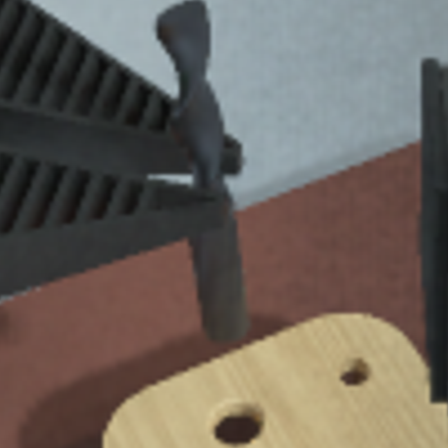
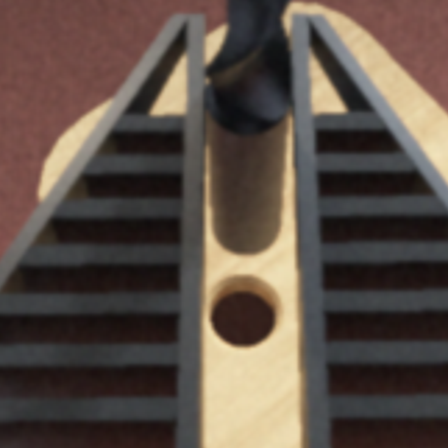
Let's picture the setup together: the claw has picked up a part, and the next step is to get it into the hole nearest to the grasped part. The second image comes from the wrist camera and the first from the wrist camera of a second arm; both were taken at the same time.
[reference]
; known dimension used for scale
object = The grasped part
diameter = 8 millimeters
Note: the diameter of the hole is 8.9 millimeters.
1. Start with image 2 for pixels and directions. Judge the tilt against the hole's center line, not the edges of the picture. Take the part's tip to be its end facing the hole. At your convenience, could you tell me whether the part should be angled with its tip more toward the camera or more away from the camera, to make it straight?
Toward
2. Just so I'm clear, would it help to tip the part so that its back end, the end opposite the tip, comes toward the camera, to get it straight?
No
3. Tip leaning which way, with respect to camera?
Away from the camera.
